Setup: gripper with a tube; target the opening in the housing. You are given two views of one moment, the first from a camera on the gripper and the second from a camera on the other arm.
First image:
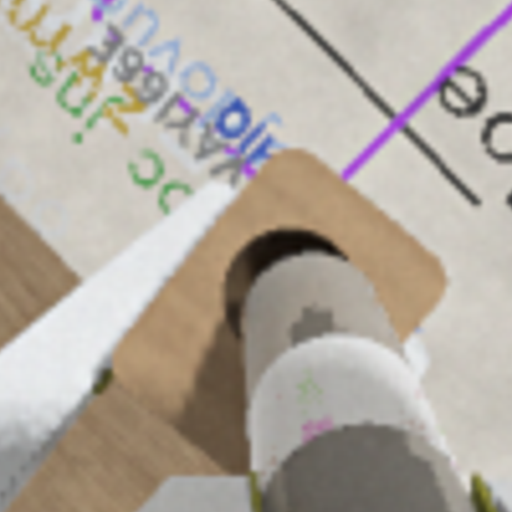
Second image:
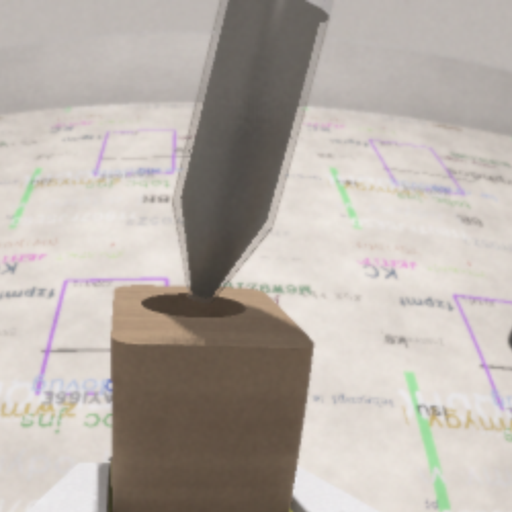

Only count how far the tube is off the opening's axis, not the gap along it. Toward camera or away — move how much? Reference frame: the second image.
1 mm toward the camera.
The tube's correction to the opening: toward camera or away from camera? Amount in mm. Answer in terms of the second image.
Toward camera, 1 mm.
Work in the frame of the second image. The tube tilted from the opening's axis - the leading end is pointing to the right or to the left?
Left
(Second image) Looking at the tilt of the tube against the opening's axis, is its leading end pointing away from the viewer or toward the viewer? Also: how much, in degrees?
Away, 2°
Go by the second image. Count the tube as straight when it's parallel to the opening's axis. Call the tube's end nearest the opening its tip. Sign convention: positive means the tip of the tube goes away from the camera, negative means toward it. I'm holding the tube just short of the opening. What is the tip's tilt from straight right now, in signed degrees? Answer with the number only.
2
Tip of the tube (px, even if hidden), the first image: (305, 293)
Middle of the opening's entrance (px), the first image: (290, 296)
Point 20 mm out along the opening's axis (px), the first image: (279, 307)
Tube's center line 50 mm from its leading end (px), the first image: (341, 434)
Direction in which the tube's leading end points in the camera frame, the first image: [0.00, -0.40, 0.91]
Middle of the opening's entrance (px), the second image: (193, 304)
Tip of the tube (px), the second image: (200, 299)
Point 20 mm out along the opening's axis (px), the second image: (198, 172)
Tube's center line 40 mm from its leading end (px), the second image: (265, 45)
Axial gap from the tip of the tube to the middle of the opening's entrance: 1 mm
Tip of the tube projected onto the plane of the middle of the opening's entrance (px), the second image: (200, 302)
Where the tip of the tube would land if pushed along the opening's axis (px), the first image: (305, 293)
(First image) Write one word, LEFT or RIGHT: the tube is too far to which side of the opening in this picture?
RIGHT
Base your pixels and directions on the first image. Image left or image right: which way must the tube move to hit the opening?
Image left
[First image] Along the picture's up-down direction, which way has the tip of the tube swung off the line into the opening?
Upward
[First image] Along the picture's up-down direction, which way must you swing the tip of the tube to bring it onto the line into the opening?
Downward
